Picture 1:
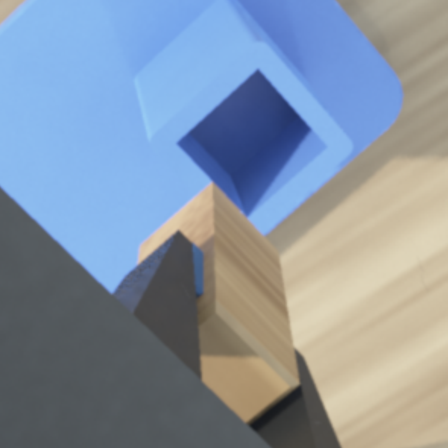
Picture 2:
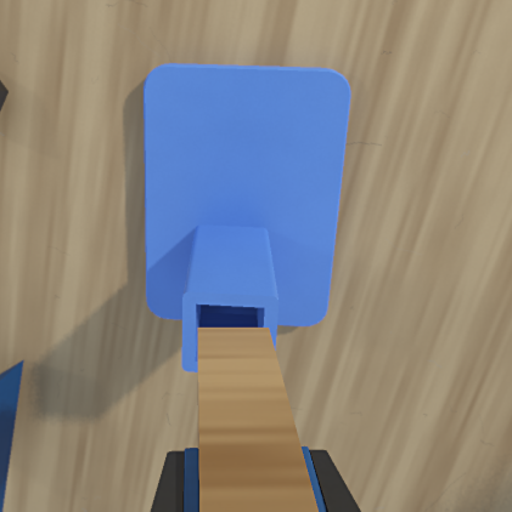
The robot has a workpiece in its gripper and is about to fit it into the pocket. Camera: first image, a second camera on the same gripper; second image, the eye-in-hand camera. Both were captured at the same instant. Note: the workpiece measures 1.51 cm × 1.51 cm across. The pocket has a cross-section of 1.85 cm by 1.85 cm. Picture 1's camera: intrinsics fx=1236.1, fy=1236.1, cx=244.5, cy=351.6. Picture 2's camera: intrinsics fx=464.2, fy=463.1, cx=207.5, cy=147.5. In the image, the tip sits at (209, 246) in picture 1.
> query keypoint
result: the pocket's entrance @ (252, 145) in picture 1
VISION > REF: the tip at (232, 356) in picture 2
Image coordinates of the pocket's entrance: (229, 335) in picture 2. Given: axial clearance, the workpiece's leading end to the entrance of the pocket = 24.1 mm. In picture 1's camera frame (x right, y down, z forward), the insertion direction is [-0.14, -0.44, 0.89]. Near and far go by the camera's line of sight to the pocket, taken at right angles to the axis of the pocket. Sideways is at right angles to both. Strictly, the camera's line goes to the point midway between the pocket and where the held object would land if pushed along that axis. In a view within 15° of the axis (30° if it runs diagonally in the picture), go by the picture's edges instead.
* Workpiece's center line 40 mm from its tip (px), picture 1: (211, 360)
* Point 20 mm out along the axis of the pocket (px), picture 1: (271, 183)
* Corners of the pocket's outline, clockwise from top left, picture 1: (175, 143), (258, 68), (328, 146), (247, 217)
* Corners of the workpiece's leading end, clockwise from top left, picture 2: (201, 328), (264, 328), (261, 383), (201, 383)
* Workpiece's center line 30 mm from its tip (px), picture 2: (247, 482)
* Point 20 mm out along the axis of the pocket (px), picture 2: (228, 391)
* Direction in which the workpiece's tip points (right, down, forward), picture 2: [-0.03, -0.20, 0.98]
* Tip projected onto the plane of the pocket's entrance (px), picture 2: (232, 293)
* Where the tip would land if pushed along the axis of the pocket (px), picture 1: (193, 194)
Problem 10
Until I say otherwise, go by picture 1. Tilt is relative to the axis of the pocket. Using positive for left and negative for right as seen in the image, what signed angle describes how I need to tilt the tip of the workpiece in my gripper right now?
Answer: 5°
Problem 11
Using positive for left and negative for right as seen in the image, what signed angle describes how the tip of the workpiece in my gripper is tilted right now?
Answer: -5°
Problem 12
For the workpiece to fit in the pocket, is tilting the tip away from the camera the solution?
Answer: No
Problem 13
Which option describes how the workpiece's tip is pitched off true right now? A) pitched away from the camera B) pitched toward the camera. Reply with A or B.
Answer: A
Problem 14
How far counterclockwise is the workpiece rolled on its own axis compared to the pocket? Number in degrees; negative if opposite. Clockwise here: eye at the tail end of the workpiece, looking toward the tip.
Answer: 1
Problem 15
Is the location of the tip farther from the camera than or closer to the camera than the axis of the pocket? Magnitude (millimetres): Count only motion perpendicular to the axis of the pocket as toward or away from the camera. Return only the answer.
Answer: Farther, 4.2 mm
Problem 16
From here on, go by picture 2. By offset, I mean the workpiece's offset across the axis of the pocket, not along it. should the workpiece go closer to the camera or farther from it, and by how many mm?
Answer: farther from the camera, 13.1 mm
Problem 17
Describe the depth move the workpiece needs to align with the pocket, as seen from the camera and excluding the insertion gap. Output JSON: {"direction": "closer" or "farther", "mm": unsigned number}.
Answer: {"direction": "farther", "mm": 13.1}
